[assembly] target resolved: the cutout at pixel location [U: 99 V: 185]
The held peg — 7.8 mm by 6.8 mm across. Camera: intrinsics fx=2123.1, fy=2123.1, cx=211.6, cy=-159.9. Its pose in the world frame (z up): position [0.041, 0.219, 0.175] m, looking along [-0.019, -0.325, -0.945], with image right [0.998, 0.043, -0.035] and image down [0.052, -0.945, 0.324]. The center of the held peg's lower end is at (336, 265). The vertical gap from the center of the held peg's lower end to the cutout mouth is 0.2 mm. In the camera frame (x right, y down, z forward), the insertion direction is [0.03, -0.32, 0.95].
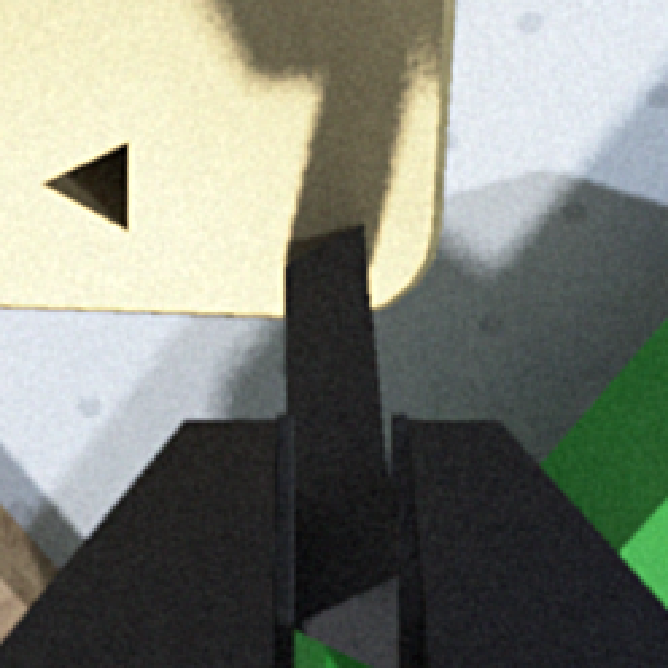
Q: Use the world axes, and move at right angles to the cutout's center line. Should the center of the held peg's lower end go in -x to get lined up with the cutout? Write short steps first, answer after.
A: Move right ≈ -20.0 mm, along [1.00, -0.01, 0.00]
Move away from the camera ≈ -5.8 mm, along [-0.01, -1.00, 0.00]
x: -20.0 × 1.0 + -5.8 × -0.01 = -19.9 mm
Answer: yes

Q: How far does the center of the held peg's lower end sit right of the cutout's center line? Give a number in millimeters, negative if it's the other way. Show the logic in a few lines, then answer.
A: Tip at (336, 265), cutout at (99, 185)
Gap along the axis ≈ 0.2 mm
Pushed straight in, it lands at (336, 264)
Its miss has a component of 242.0 px right
Scale that way ≈ 12.07 px/mm
Offset = 242.0 / 12.07 = 20.0 mm
Answer: 20.0

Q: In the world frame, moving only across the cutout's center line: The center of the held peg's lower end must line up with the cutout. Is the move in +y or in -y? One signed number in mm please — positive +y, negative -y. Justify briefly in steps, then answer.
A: Move right ≈ -20.0 mm, along [1.00, -0.01, 0.00]
Move away from the camera ≈ -5.8 mm, along [-0.01, -1.00, 0.00]
y: -20.0 × -0.01 + -5.8 × -1.0 = 6.0 mm
Answer: 6.0

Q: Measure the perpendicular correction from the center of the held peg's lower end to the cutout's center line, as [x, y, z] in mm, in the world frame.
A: [-20.0, 6.1, 0.0]

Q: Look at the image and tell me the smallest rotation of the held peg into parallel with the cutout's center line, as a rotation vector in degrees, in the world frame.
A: [0, -1, 0]

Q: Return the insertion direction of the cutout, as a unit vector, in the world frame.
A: [0.00, 0.00, -1.00]

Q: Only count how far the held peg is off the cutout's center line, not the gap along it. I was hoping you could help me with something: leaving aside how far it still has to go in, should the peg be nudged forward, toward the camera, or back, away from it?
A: forward

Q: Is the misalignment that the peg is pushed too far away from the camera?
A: Yes
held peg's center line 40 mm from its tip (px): (358, 579)
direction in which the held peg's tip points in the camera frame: [0.02, -0.32, 0.95]
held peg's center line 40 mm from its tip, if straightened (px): (349, 579)
